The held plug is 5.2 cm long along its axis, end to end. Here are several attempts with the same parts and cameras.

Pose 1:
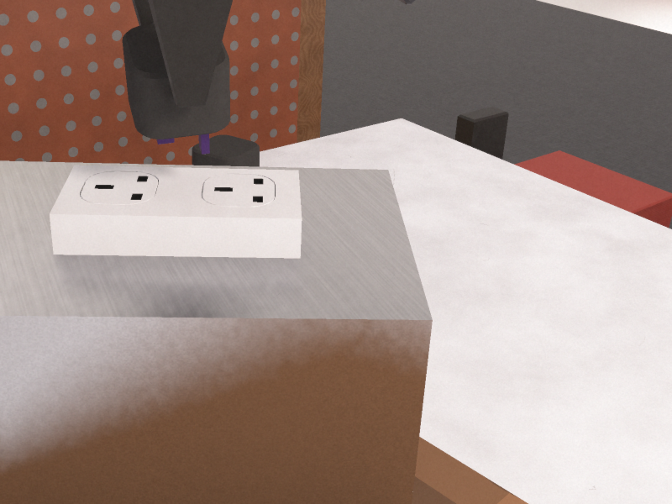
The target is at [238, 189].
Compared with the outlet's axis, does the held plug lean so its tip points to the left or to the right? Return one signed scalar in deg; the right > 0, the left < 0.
1

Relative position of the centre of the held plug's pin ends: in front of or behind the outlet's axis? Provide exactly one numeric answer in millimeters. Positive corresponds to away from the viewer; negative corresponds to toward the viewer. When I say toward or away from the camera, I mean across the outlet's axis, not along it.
10.6

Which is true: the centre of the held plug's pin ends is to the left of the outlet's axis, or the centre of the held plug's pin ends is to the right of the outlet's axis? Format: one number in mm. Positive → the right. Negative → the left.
-27.9

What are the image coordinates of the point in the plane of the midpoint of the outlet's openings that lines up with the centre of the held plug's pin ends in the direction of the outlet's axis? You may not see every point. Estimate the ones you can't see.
[182, 181]

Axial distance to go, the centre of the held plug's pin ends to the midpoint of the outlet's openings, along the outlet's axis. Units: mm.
21.9 mm

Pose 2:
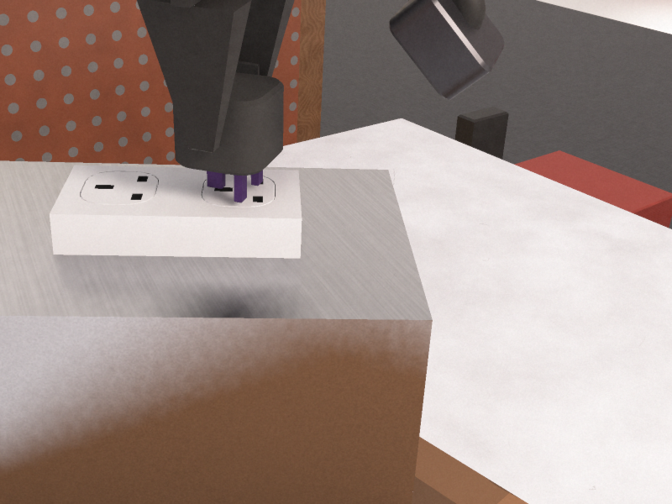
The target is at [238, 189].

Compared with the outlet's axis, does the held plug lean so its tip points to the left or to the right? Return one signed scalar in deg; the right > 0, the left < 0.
1

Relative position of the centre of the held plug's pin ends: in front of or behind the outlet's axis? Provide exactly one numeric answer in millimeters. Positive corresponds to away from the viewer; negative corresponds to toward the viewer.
-4.7

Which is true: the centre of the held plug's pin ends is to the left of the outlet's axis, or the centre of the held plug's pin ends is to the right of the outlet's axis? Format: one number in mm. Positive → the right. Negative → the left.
-4.0

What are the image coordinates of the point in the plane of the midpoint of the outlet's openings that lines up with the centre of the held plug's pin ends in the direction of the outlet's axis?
[230, 193]

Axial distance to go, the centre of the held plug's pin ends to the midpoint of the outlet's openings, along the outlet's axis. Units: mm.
2.3 mm

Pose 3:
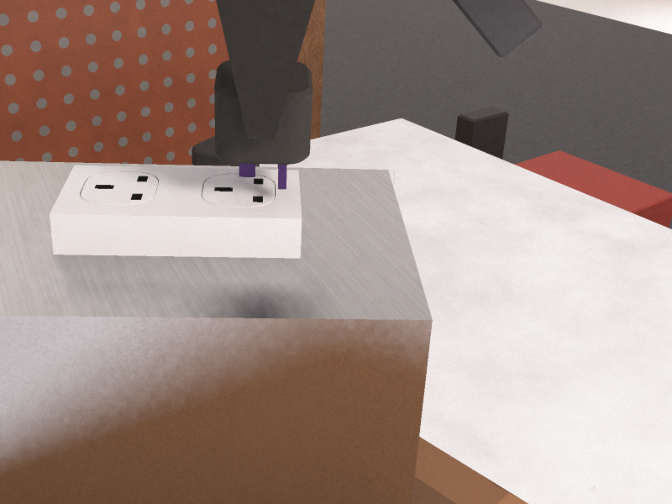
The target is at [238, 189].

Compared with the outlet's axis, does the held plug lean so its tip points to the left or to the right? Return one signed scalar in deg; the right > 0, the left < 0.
0

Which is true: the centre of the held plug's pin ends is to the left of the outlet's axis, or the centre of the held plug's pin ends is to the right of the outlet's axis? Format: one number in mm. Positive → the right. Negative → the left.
11.5

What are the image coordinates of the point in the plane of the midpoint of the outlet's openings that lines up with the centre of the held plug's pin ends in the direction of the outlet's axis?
[262, 190]

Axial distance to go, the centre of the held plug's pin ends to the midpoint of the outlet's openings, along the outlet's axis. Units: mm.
7.5 mm

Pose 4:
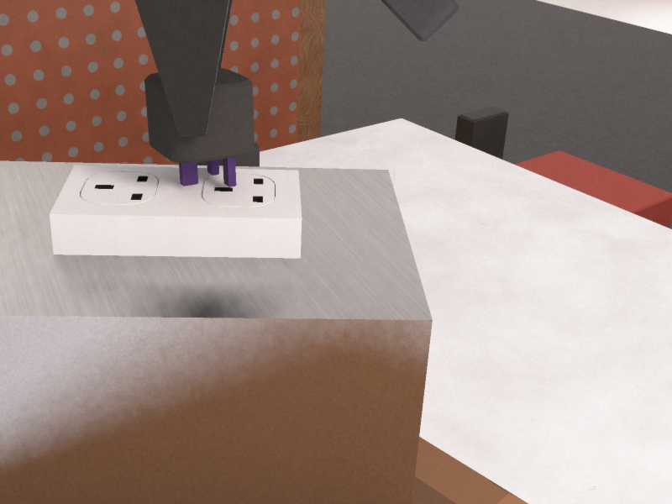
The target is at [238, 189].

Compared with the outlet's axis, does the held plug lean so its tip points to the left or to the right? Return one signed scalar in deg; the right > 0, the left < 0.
2

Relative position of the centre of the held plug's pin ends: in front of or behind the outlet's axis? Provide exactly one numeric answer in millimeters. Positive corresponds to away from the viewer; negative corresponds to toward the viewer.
5.7

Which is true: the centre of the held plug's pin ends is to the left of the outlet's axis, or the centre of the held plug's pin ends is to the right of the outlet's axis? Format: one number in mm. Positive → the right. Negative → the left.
-17.2

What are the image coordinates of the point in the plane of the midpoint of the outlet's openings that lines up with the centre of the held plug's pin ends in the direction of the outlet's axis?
[203, 185]

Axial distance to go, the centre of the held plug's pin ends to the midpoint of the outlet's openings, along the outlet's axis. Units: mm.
1.6 mm

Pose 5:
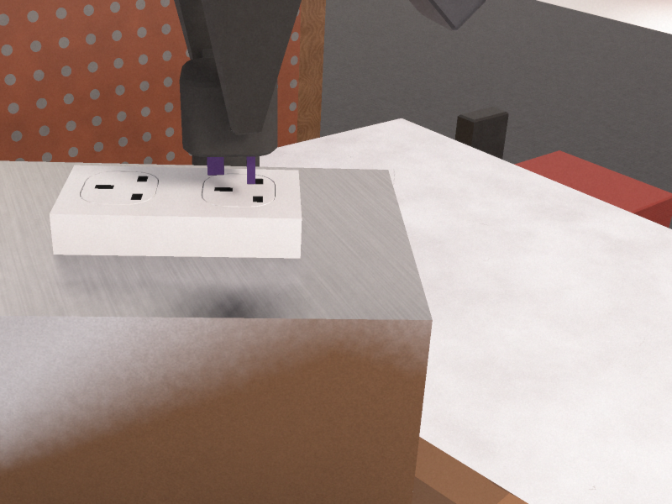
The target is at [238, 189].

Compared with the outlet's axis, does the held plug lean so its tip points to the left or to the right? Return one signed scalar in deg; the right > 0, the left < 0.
1

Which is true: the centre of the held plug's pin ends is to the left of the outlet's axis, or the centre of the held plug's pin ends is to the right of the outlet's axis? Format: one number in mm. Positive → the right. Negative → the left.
-3.6

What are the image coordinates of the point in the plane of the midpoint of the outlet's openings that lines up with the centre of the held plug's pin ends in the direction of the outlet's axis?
[231, 189]

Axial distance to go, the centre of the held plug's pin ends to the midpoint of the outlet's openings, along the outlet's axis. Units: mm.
8.2 mm

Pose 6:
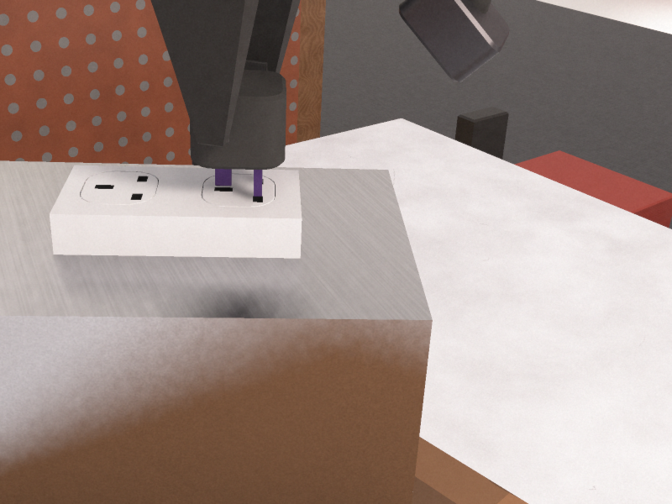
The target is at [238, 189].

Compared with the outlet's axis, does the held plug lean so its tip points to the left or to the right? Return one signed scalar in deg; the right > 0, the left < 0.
0

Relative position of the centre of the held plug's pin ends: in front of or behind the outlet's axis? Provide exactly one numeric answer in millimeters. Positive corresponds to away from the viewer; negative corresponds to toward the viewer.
0.0

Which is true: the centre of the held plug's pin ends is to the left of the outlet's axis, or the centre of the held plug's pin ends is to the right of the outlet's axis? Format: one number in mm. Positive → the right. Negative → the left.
0.0

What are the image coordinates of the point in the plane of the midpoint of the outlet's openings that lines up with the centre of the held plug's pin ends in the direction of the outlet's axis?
[238, 189]

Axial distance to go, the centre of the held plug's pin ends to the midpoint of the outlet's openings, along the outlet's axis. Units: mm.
2.4 mm
